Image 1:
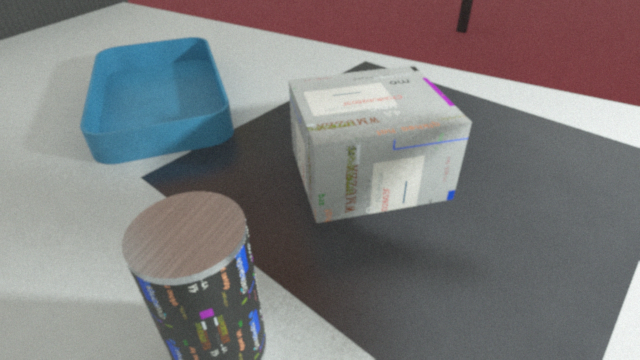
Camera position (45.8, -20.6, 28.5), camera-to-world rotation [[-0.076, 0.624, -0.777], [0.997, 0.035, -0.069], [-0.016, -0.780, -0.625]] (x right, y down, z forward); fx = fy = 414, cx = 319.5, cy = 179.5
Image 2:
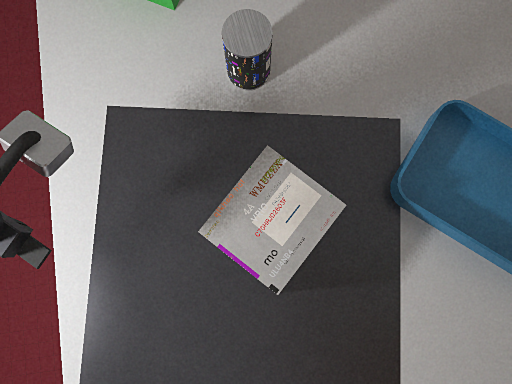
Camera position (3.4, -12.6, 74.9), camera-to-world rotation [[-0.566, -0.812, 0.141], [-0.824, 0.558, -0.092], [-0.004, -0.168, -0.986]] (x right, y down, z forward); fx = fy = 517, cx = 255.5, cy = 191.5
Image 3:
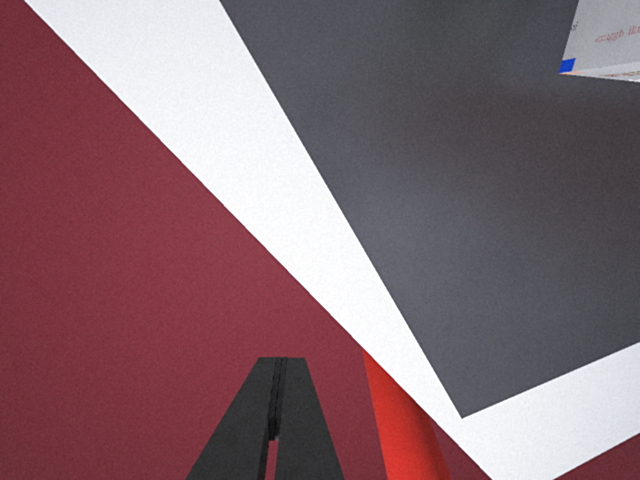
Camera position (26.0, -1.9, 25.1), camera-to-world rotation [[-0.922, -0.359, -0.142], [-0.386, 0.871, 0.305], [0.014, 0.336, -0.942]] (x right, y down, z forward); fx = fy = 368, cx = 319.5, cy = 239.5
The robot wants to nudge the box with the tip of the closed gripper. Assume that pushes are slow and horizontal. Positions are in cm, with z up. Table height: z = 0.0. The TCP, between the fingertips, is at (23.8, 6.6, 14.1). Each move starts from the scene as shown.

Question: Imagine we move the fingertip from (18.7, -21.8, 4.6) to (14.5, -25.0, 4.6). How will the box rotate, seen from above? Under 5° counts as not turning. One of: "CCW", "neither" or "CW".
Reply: CW

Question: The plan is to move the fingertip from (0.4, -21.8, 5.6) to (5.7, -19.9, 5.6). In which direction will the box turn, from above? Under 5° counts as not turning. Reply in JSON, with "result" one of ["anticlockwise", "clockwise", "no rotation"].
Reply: {"result": "no rotation"}

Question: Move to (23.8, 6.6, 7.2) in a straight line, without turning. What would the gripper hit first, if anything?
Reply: Nothing
